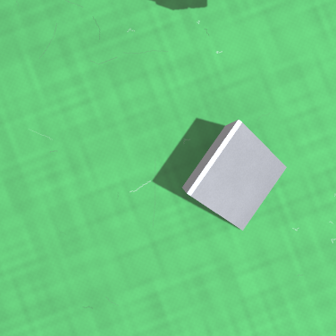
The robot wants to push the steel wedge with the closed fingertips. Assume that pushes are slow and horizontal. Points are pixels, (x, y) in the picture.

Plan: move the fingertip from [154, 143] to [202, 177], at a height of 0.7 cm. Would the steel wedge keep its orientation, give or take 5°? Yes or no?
No

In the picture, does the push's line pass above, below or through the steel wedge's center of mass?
Below it

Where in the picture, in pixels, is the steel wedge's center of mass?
[229, 172]
